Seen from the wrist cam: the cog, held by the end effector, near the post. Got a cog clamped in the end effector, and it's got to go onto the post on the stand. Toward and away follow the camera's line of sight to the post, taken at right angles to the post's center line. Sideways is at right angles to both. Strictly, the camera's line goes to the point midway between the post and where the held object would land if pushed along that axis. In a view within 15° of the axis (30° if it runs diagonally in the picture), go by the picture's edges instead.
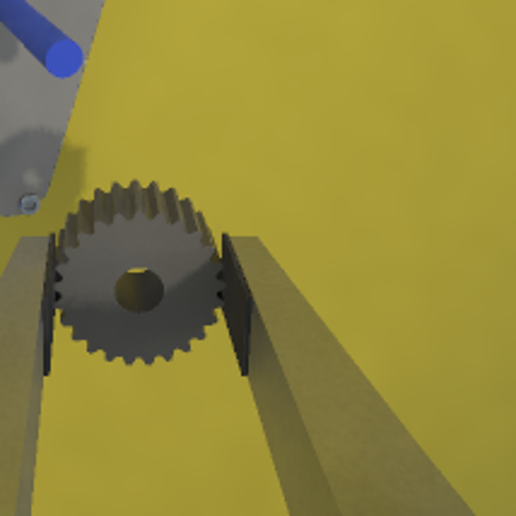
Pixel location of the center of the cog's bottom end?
(134, 252)

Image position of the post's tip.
(64, 59)

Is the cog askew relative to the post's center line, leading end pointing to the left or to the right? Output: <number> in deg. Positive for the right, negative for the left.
14.4

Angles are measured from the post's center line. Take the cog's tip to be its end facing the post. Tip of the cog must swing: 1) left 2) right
1

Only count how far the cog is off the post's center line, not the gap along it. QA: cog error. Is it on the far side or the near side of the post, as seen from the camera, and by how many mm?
Far side, 30.2 mm

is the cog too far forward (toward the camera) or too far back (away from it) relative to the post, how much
too far back, 30.2 mm

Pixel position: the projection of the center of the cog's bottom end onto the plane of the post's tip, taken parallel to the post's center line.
(98, 203)

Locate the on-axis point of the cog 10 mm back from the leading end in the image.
(138, 284)

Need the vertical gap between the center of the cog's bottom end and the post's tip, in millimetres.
18.0 mm

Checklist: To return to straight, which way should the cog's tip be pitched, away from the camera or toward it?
The tip should be pitched 16.2° toward the camera.

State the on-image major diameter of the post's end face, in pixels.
40 px

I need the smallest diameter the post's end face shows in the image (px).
35 px
